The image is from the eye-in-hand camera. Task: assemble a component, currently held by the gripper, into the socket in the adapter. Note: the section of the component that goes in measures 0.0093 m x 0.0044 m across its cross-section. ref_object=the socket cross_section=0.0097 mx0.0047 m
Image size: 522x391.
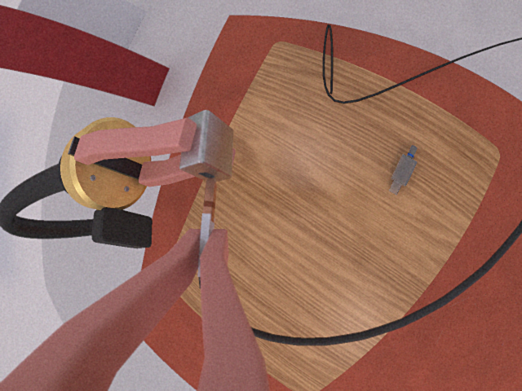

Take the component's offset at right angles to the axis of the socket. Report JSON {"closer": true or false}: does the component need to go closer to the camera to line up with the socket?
{"closer": true}
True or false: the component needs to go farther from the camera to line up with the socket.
False
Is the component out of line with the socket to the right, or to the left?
right
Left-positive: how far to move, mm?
2.7 mm
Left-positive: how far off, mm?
-2.7 mm
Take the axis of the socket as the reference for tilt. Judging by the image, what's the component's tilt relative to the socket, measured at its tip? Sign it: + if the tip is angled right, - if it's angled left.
2.7°
